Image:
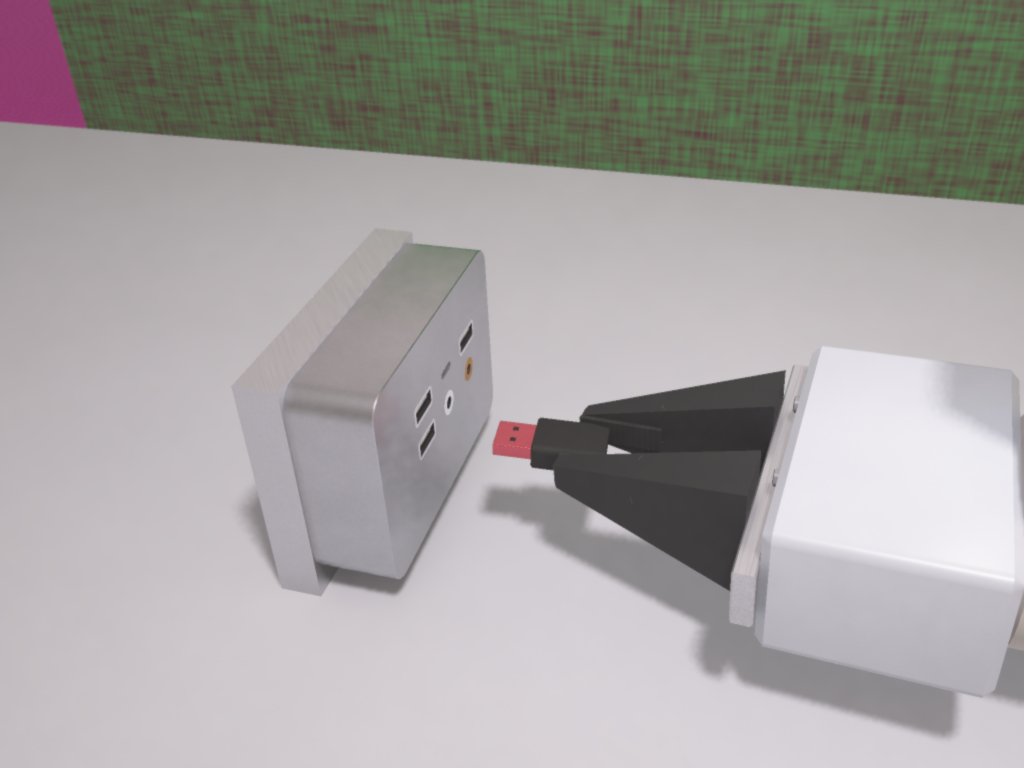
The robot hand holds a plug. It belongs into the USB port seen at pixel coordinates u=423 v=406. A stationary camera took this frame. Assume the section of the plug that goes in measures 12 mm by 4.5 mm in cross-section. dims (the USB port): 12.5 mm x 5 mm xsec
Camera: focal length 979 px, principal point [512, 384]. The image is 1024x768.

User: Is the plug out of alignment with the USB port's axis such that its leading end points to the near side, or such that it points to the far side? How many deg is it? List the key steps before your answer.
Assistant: If it were straight, the plug would be seen about 75° from end-on
It's seen about 81° from end-on
Its back end leans 81 - 75 = 6° to the far side, so its leading end points to the near side
Answer: 6° to the near side

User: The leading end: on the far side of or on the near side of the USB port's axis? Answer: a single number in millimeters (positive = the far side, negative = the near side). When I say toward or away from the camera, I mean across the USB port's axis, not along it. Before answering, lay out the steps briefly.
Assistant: Leading end at [496, 437], USB port at [423, 406]
Gap along the axis ≈ 21.8 mm
Pushed straight in, it lands at [430, 427]
Its miss has a component of 9.6 px to the far side
Scale that way ≈ 1.08 px/mm
Offset = 9.6 / 1.08 = 8.9 mm
Answer: +8.9
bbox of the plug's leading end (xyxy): [492, 419, 500, 455]
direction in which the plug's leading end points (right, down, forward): [-0.98, -0.11, 0.14]
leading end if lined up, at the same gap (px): [491, 416]
